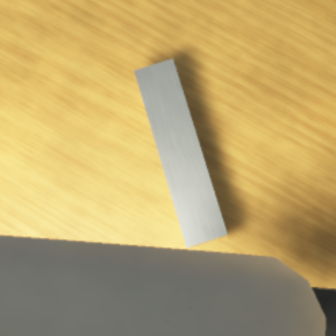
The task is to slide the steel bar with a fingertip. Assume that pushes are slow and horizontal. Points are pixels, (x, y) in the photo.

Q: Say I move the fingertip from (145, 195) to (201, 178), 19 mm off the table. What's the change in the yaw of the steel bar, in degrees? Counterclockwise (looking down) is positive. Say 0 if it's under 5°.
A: 27
